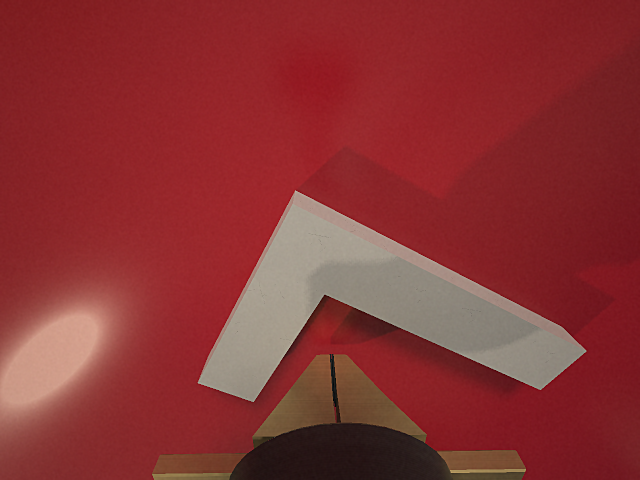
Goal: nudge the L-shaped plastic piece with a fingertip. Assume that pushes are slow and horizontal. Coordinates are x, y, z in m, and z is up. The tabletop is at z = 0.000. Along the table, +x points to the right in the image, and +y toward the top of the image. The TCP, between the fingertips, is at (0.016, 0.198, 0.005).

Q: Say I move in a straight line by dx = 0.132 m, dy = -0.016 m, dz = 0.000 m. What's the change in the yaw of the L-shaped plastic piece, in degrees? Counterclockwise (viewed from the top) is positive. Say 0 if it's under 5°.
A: 0

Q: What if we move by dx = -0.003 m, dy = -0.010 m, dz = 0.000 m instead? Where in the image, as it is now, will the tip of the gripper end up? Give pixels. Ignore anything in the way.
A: (324, 374)

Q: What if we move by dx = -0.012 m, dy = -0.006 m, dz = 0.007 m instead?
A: (302, 381)
